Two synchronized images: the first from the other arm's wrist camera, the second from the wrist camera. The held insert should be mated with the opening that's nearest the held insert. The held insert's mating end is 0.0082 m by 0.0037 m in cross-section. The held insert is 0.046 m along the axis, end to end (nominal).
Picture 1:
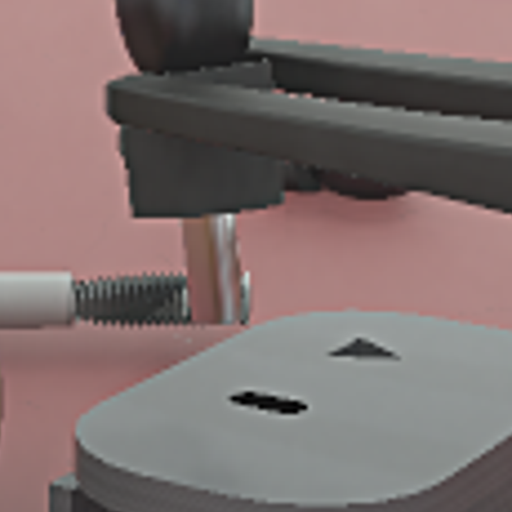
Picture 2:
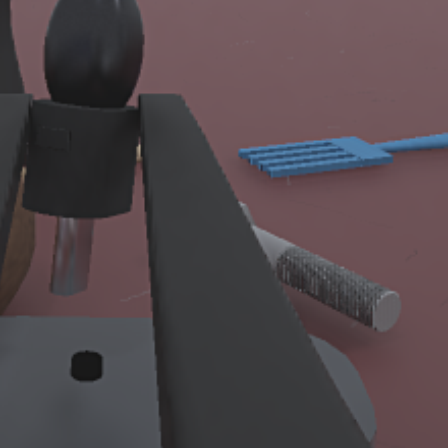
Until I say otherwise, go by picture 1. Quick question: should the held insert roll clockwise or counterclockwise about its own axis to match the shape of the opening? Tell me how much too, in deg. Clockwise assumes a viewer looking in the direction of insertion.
Counterclockwise, 27 degrees

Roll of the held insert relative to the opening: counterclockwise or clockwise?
Clockwise

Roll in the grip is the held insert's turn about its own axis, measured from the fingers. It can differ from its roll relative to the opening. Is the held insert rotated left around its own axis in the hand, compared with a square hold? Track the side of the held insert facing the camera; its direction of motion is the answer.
Yes

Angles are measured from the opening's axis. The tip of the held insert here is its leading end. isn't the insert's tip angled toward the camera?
yes

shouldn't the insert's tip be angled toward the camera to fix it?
no

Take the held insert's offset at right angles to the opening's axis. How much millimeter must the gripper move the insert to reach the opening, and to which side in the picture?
5.9 mm to the right

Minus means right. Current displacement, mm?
5.9 mm

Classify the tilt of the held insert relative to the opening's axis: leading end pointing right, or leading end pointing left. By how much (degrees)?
Right, 8 degrees

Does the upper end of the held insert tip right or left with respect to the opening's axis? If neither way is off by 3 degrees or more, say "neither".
Left
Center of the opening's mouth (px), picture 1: [268, 402]
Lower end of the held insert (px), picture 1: [218, 321]
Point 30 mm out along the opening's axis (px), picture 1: [277, 148]
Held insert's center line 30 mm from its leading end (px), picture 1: [190, 58]
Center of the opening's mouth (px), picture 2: [86, 365]
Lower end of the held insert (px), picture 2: [68, 290]
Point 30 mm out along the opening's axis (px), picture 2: [89, 176]
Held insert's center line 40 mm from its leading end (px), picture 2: [96, 30]
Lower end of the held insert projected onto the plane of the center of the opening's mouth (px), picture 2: [68, 349]
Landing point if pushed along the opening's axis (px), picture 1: [216, 401]
